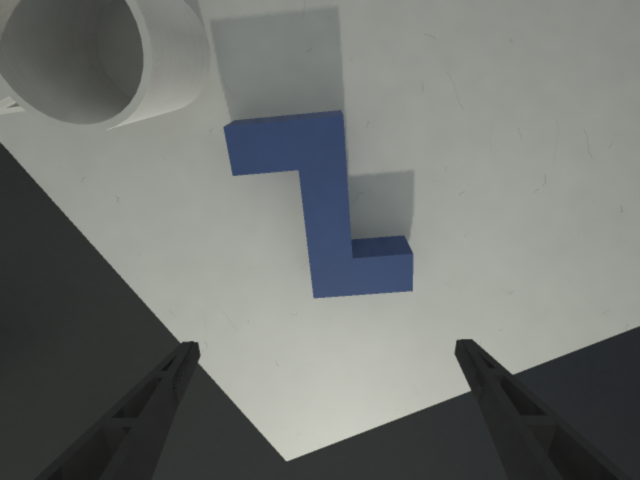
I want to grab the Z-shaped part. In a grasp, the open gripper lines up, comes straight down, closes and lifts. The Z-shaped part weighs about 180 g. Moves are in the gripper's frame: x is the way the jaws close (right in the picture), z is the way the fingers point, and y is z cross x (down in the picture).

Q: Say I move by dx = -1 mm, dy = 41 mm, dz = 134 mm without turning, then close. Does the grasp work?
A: No.

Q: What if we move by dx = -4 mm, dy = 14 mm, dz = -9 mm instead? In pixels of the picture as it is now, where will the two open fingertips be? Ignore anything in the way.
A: [186, 393] and [446, 391]

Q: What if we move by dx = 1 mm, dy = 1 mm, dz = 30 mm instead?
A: [220, 305] and [435, 303]

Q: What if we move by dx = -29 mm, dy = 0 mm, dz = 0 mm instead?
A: [125, 349] and [378, 346]

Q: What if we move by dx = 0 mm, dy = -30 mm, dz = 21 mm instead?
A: [204, 254] and [448, 252]
